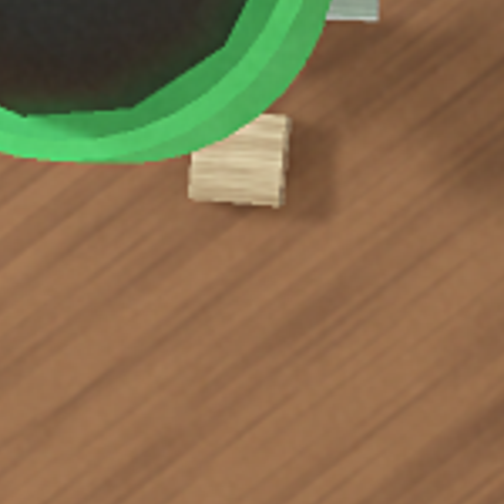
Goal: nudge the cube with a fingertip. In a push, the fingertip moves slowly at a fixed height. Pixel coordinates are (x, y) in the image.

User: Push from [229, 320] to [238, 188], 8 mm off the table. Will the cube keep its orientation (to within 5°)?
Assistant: Yes
